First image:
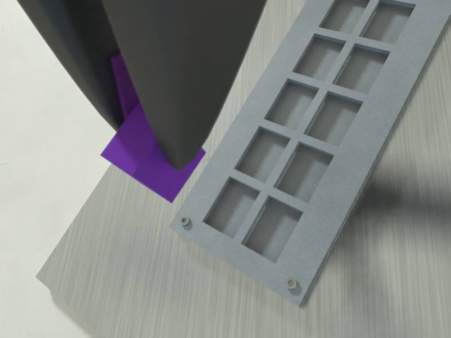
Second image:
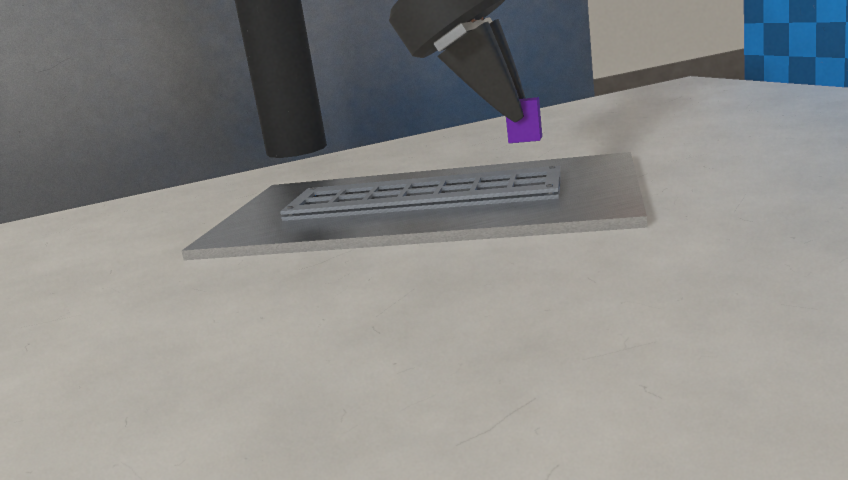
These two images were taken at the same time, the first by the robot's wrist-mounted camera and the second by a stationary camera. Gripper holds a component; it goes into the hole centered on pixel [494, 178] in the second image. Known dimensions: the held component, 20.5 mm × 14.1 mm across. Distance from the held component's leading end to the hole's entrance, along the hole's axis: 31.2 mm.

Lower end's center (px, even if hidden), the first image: (174, 168)
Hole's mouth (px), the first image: (303, 171)
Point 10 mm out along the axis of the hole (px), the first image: (299, 161)
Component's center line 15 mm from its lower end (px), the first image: (154, 151)
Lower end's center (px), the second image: (525, 140)
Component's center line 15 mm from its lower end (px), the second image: (523, 117)
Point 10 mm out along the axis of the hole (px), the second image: (493, 164)
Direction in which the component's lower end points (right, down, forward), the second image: [0.13, 0.95, 0.27]
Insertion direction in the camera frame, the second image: [0.14, 0.94, 0.31]
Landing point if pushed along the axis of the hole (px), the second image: (530, 186)
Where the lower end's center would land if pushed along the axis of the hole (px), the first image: (207, 197)
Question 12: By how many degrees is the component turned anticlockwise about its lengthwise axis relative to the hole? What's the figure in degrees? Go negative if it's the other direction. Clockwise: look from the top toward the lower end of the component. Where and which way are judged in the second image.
-3
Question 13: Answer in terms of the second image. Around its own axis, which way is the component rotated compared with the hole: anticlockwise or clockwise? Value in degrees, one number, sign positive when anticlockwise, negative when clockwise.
-3
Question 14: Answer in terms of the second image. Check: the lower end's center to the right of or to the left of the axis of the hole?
Right
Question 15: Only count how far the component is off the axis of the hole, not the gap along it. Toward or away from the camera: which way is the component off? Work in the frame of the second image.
Toward the camera
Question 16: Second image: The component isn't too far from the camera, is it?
No, it isn't.
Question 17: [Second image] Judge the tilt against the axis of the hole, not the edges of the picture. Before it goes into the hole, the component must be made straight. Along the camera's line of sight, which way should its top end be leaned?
Toward the camera
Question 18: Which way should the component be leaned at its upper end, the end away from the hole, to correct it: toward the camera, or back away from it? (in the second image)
Toward the camera
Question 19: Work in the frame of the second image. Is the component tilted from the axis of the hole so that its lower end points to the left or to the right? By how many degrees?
0 degrees
